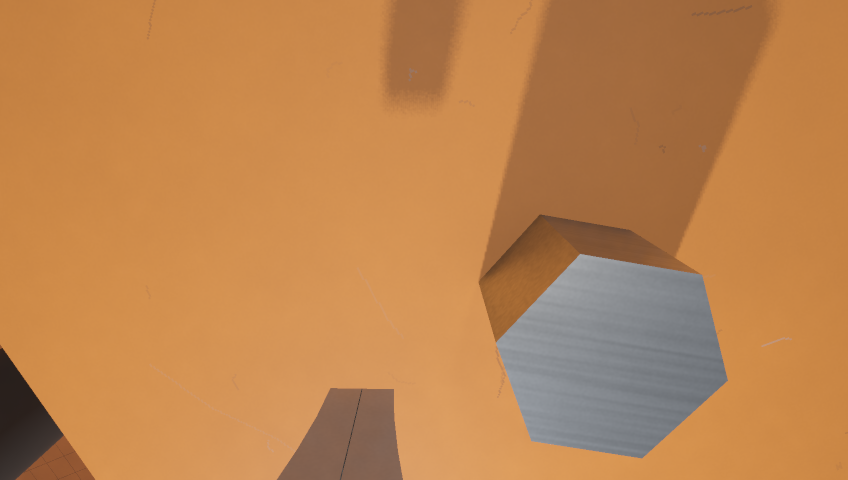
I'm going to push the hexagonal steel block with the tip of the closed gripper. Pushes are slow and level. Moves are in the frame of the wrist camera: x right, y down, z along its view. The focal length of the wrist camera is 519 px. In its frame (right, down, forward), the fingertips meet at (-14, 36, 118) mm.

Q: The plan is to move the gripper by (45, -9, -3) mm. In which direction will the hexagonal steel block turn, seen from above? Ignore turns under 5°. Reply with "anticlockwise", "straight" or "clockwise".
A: straight
